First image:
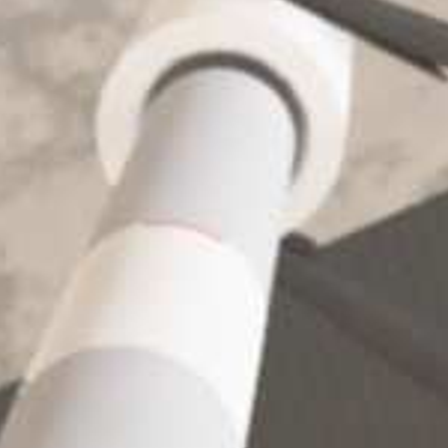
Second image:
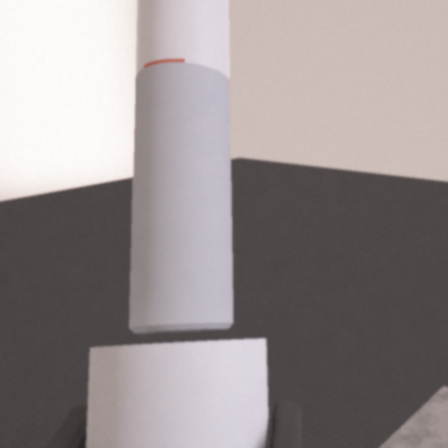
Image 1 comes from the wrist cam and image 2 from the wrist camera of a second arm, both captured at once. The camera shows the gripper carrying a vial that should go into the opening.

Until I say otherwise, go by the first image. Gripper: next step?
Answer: It's lined up and straight, so push it straight in.
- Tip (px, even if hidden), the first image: [219, 138]
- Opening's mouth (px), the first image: [220, 134]
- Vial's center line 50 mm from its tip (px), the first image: [164, 315]
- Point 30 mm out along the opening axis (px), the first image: [191, 226]
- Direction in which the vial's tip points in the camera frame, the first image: [-0.01, -0.26, 0.97]
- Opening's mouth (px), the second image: [180, 343]
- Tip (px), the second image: [182, 331]
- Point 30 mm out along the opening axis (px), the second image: [181, 186]
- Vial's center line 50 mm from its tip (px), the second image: [183, 82]
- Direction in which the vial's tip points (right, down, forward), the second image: [0.05, 0.97, -0.23]
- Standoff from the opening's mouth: 2.2 mm
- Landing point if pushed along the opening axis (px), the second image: [182, 343]
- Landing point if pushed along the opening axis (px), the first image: [221, 132]
